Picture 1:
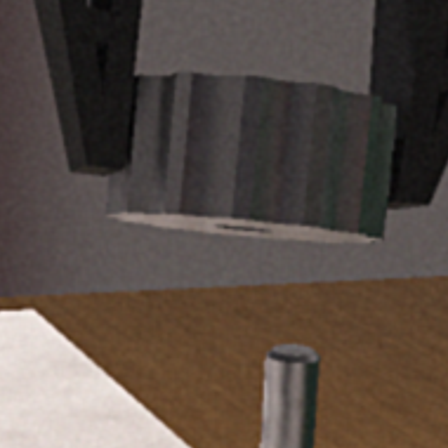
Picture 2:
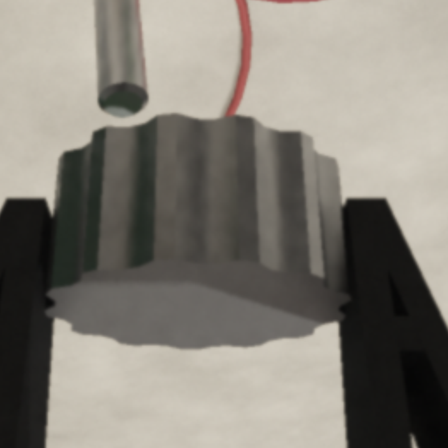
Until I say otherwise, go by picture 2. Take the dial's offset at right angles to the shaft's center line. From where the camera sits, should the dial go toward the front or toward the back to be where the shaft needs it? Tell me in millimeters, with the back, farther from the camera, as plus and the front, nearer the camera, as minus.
+2.9 mm
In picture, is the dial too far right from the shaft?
Yes
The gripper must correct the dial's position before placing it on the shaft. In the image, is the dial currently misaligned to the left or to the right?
To the right
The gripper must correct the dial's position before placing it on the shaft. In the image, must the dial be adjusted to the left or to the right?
To the left
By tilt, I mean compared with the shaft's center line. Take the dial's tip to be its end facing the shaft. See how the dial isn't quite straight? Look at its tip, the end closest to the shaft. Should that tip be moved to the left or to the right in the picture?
Left
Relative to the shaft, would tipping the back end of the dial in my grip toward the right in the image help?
Yes
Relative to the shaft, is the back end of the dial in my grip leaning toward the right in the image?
No
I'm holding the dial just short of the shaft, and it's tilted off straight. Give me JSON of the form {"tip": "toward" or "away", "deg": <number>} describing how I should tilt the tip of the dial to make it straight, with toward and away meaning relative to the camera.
{"tip": "away", "deg": 13}
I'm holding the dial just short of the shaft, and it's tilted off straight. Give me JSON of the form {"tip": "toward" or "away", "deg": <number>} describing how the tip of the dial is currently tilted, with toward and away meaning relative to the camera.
{"tip": "toward", "deg": 13}
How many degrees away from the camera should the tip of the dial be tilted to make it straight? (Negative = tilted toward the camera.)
13°
